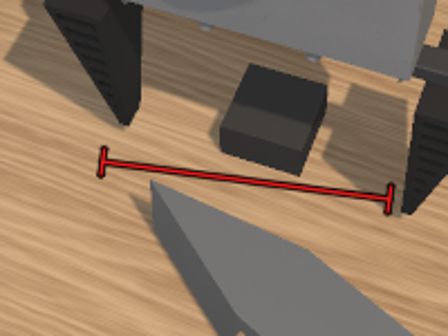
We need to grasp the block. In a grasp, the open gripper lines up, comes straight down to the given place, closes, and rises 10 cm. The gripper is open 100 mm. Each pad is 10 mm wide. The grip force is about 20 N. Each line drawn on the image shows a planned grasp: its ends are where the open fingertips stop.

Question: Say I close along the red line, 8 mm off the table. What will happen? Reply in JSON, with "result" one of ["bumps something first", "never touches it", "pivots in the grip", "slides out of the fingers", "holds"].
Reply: {"result": "never touches it"}
